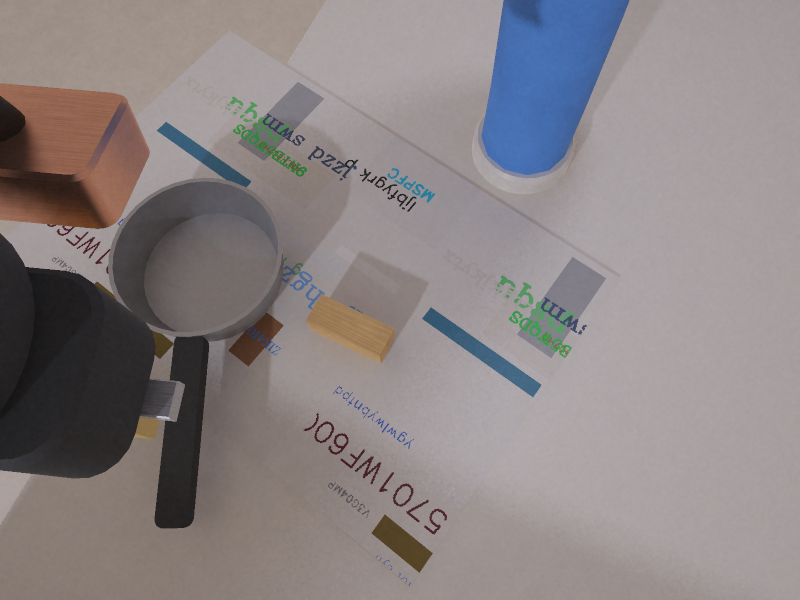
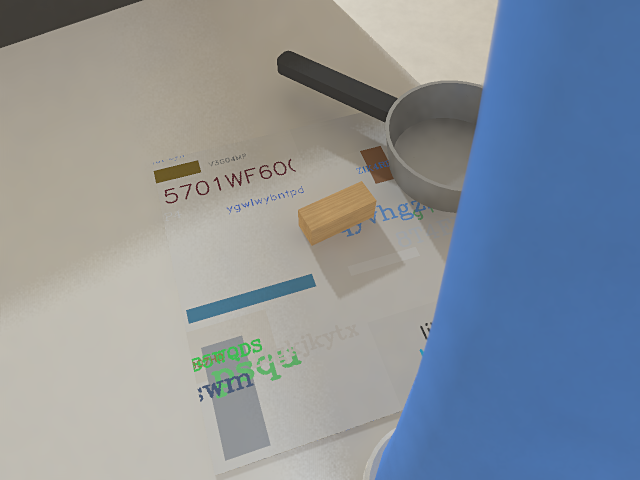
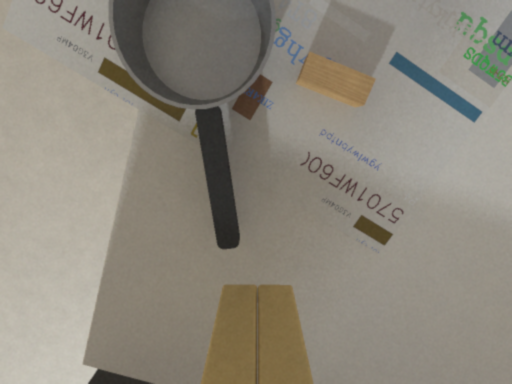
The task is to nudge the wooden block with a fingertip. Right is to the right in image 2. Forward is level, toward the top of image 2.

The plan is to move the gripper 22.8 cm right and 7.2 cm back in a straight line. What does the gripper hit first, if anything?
Nothing
